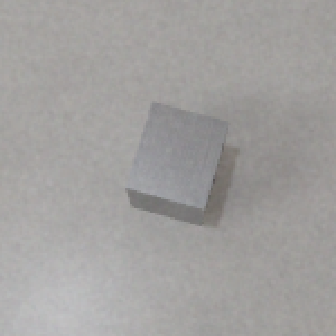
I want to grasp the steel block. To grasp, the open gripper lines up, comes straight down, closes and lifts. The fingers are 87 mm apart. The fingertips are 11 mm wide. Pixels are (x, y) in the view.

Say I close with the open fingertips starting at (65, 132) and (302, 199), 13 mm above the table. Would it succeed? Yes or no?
Yes
